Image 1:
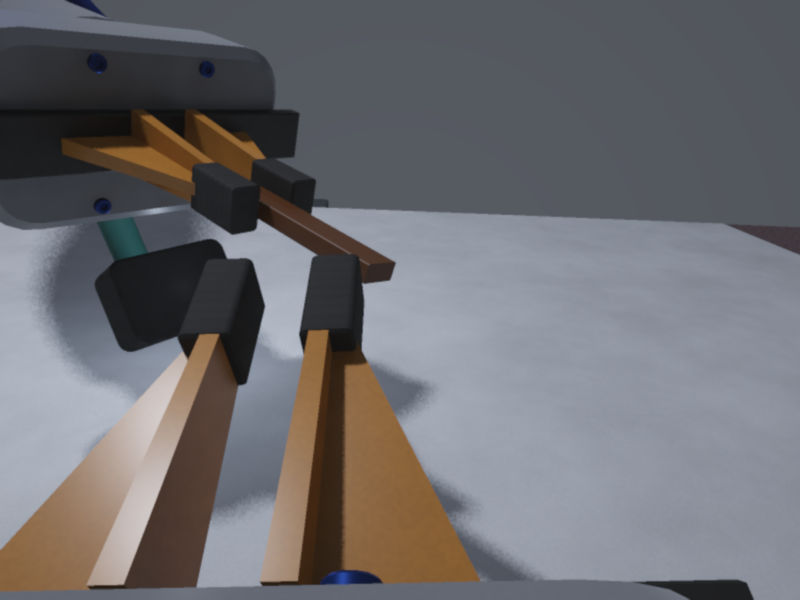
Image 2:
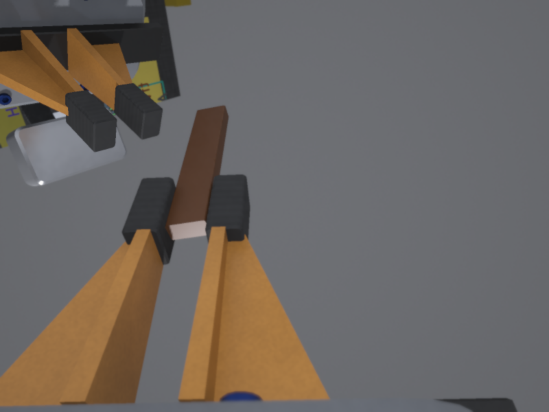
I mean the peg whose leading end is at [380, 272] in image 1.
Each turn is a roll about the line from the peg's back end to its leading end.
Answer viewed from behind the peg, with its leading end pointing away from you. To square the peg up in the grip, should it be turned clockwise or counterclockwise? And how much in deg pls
Clockwise, 9°
